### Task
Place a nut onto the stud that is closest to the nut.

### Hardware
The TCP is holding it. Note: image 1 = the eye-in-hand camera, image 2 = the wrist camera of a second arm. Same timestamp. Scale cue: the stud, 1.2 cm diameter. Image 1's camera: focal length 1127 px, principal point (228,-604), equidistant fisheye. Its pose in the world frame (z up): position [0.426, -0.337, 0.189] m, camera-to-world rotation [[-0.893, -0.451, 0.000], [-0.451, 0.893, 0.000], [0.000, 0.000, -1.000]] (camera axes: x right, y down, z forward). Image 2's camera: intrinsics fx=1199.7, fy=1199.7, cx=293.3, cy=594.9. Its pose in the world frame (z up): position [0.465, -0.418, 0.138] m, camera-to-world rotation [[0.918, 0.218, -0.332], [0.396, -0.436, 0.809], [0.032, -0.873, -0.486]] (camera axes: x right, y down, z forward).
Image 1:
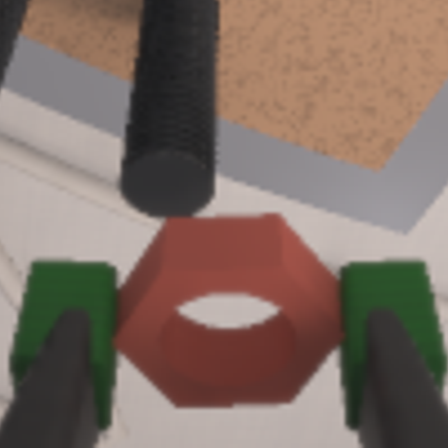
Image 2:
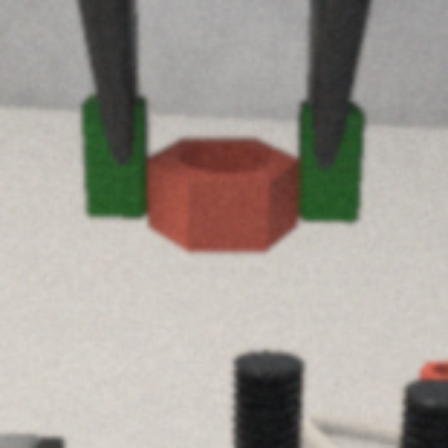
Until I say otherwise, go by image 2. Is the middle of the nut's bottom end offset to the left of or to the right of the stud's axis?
Left
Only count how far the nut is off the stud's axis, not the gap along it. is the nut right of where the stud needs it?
no
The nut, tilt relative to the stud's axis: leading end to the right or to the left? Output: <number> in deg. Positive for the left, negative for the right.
0
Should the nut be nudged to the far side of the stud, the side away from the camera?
Yes
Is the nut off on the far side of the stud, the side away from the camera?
No
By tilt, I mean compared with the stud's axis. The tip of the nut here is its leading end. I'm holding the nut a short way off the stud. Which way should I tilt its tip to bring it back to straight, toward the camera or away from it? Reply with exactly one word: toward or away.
toward
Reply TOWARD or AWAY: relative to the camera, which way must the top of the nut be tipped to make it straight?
AWAY
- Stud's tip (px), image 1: (166,189)
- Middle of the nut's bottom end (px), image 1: (228,284)
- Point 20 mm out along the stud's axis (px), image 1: (158,299)
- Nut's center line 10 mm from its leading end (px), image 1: (228,340)
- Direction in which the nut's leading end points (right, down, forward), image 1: [0.00, 0.15, 0.99]
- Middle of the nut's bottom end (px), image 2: (223,228)
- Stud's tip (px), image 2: (268,360)
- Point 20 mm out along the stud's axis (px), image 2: (271,232)
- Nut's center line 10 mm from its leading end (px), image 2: (223,159)
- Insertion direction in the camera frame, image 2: [-0.03, 0.87, 0.49]
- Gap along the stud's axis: 21.4 mm
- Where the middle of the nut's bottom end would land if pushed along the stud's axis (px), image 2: (222,368)
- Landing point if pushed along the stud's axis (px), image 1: (228,165)
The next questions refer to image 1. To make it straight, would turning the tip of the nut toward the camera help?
Yes
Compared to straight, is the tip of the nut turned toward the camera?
No
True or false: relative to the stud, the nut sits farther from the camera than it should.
False
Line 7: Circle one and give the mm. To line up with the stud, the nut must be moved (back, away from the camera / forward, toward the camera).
Back, away from the camera, 4.4 mm
